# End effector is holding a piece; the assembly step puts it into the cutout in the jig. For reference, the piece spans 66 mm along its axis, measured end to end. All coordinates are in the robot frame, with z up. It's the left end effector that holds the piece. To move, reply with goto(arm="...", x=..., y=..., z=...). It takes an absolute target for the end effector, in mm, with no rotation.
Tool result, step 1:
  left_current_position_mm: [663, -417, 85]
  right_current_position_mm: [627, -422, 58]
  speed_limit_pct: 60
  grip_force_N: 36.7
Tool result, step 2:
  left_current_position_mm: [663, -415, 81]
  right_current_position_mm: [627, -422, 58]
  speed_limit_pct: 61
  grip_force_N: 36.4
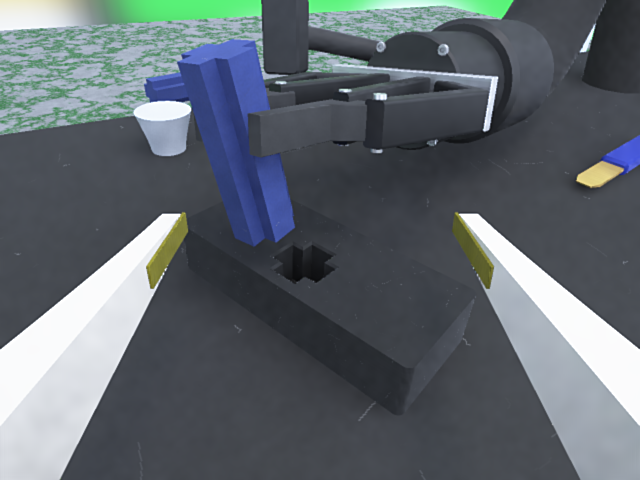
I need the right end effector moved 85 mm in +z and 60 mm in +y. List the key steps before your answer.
Now at [627, -422, 58]
Move by [0, 60, 85]
x: 627 + 0 = 627
y: -422 + 60 = -362
z: 58 + 85 = 143
Answer: goto(arm="right", x=627, y=-362, z=143)

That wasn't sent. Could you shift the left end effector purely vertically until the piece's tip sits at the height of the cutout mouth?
goto(arm="left", x=663, y=-415, z=67)
